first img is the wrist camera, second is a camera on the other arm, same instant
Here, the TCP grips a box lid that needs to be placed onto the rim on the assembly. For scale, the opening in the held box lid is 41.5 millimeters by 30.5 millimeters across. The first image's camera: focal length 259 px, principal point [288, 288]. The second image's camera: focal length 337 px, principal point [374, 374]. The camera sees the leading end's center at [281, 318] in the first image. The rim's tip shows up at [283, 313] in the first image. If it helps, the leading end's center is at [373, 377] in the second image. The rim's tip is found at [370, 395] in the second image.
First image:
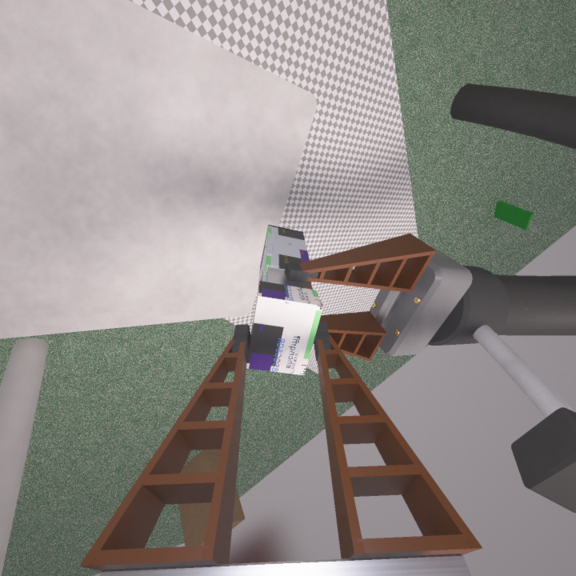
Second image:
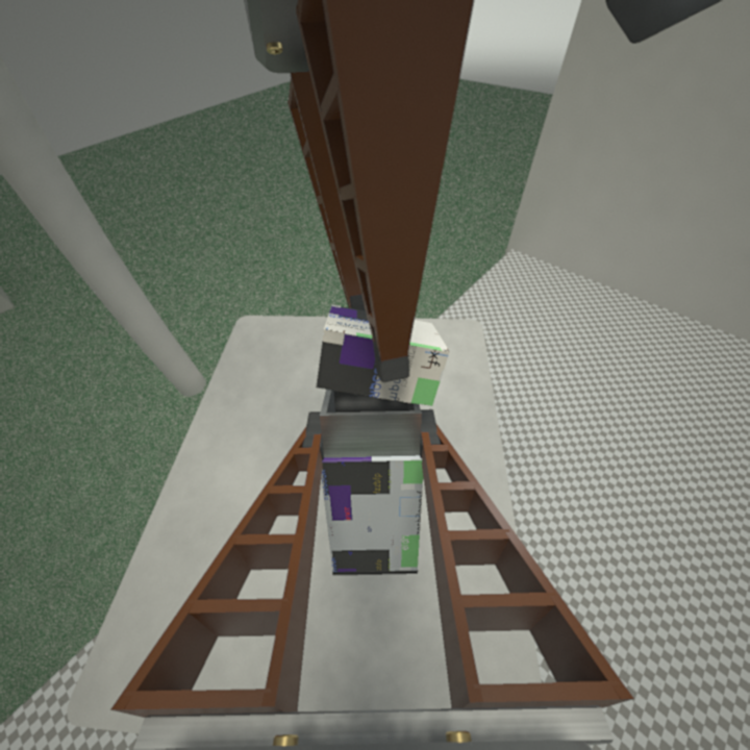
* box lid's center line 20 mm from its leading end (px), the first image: [282, 335]
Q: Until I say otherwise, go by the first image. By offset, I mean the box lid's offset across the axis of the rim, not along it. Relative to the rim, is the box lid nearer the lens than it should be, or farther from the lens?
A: Nearer
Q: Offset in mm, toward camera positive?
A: 2.1 mm
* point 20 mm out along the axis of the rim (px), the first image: [284, 334]
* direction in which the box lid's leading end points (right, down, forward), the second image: [-0.19, 0.89, 0.42]
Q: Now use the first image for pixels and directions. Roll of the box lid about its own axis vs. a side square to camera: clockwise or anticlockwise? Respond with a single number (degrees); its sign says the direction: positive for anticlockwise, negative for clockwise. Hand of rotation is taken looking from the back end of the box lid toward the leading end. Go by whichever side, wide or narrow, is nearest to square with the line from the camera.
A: -15
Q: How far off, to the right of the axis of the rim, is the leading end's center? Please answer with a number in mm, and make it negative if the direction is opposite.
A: -1.7
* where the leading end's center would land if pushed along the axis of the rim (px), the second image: [374, 393]
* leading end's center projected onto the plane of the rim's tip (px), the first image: [280, 310]
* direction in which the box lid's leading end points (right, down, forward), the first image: [-0.07, -0.36, 0.93]
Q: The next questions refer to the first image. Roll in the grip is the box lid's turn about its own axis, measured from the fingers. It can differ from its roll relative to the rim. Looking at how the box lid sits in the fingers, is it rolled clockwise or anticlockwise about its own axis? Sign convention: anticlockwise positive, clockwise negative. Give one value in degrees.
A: -13
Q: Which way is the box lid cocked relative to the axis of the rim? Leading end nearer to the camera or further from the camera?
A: further
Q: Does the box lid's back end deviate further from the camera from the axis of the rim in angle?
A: no
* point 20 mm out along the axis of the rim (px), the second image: [369, 353]
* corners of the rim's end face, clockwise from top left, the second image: [328, 380], [413, 378], [421, 413], [319, 415]
